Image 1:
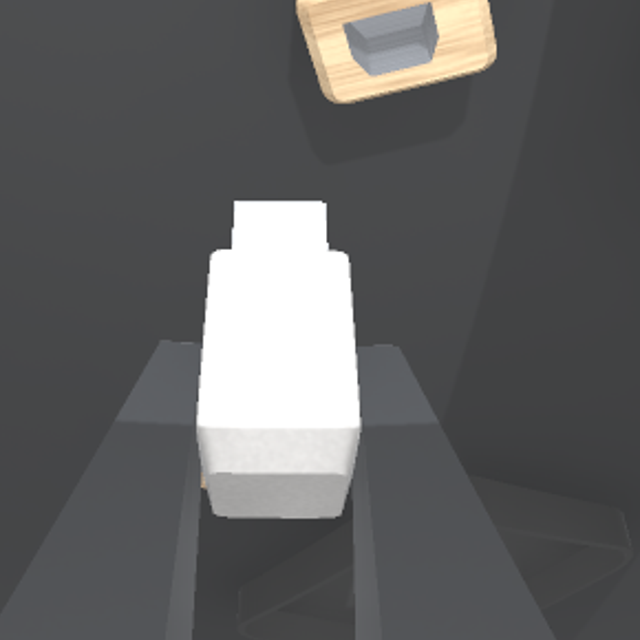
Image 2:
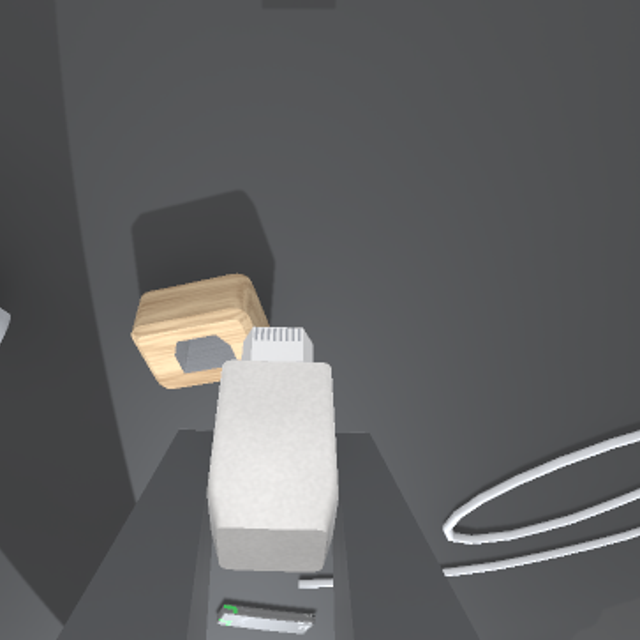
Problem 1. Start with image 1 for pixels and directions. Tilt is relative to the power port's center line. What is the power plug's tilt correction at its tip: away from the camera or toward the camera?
The tip needs 3° away from the camera.
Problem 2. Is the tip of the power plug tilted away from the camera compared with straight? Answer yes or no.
no
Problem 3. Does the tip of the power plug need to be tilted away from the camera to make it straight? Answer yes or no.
yes
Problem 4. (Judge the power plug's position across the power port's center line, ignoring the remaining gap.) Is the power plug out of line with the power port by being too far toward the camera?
No
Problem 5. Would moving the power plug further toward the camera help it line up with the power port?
Yes
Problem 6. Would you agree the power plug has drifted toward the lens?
No
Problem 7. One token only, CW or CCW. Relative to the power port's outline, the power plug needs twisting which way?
CCW
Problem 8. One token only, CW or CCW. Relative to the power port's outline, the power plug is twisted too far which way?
CW
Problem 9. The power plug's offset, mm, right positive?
-19 mm
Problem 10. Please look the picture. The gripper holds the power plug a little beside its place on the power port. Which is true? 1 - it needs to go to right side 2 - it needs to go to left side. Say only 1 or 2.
1
